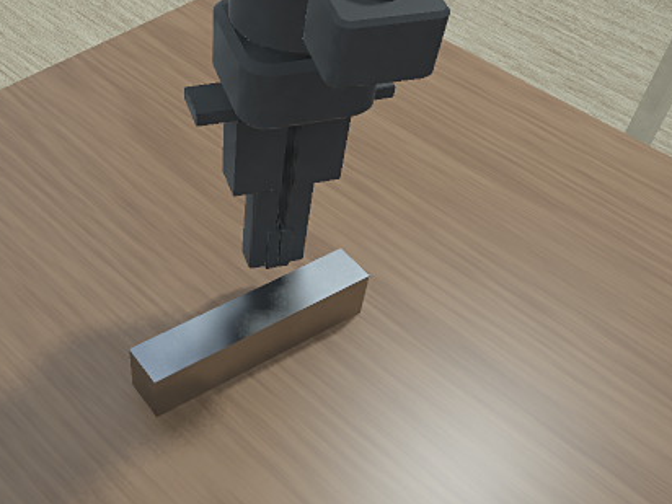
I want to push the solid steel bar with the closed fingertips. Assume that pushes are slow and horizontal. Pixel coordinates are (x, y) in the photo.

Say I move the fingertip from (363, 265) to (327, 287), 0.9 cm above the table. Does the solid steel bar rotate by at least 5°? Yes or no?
No
